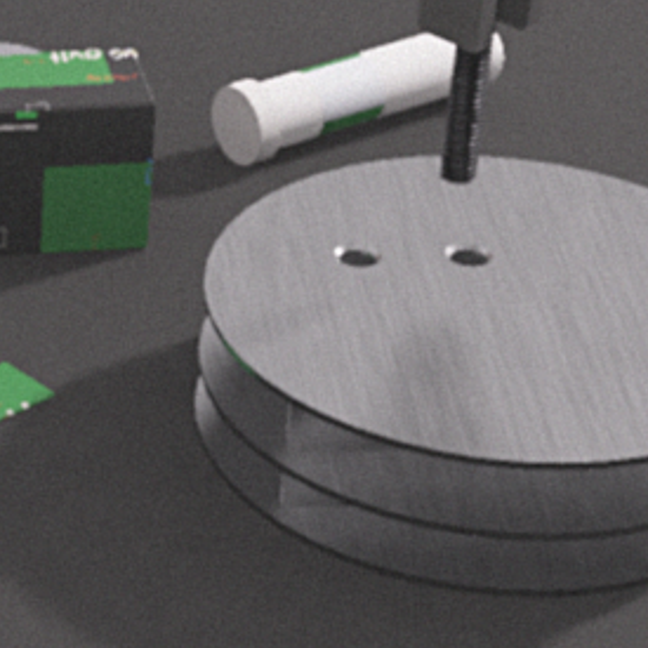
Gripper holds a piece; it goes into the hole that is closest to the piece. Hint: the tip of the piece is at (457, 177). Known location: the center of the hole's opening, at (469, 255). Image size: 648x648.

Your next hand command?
Shift the piece 5 mm right and 4 mm away from the camera. Then guide it straight in.
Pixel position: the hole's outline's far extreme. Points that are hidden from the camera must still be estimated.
(470, 245)
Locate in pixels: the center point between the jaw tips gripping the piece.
(478, 29)
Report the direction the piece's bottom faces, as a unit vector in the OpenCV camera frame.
[0.00, 0.83, 0.55]
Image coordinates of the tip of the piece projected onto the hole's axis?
(480, 169)
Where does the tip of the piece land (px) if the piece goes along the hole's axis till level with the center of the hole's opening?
(446, 262)
